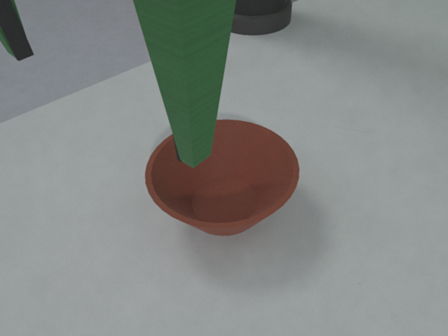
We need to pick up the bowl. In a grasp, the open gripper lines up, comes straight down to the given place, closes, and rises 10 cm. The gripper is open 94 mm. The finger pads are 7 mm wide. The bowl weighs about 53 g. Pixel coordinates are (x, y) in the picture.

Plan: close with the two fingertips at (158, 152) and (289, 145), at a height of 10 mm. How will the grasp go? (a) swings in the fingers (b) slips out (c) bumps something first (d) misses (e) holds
b
